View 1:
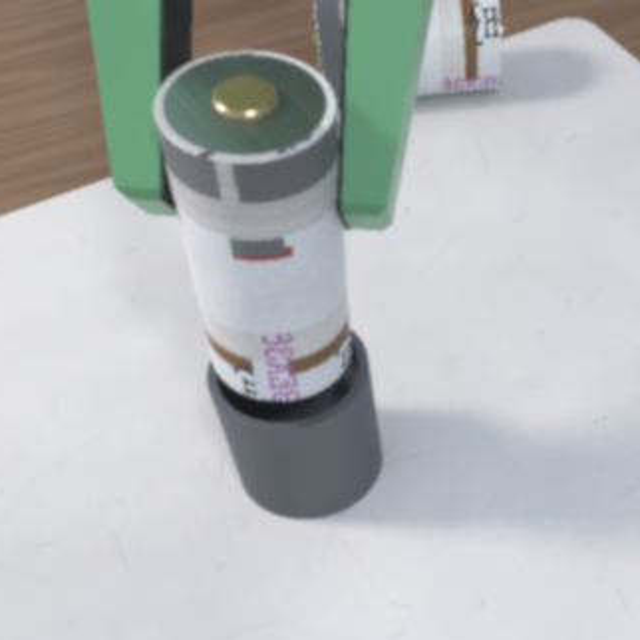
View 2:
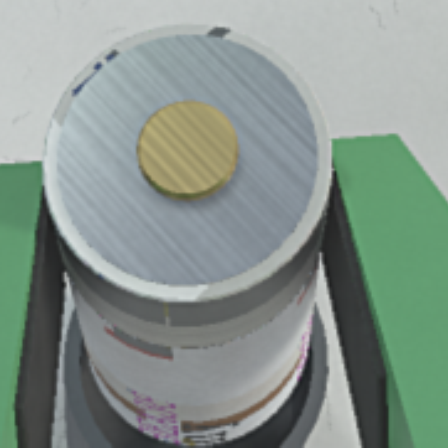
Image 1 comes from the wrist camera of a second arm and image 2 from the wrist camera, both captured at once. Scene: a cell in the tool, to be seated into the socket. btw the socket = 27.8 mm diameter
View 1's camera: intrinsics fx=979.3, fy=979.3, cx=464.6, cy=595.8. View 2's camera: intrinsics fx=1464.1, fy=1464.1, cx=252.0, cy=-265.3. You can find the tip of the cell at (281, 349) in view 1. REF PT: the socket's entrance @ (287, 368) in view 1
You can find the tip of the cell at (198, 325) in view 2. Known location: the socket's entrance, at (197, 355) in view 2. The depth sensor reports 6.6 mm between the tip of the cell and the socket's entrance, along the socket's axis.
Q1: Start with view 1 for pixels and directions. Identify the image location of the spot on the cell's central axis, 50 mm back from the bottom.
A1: (245, 102)

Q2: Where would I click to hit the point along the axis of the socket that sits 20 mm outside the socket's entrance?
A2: (267, 287)

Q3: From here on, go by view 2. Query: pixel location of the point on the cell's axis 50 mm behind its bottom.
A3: (187, 152)

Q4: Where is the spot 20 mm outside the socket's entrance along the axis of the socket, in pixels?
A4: (208, 304)

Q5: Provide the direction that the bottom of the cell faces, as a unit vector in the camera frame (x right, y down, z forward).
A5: [-0.01, 0.62, 0.78]

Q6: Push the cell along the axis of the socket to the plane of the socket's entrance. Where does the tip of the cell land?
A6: (194, 341)

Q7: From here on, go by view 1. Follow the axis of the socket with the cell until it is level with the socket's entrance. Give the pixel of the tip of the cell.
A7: (287, 374)

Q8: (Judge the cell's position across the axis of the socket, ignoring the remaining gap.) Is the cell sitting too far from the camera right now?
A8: No

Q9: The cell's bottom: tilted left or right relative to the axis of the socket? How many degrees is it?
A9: left, 4°

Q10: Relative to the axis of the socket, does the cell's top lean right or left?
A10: right

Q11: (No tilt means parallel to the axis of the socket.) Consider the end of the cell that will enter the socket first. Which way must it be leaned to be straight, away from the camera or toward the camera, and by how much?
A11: Toward the camera, 3°

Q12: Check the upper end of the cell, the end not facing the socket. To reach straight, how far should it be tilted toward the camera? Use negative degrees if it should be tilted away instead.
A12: -3°
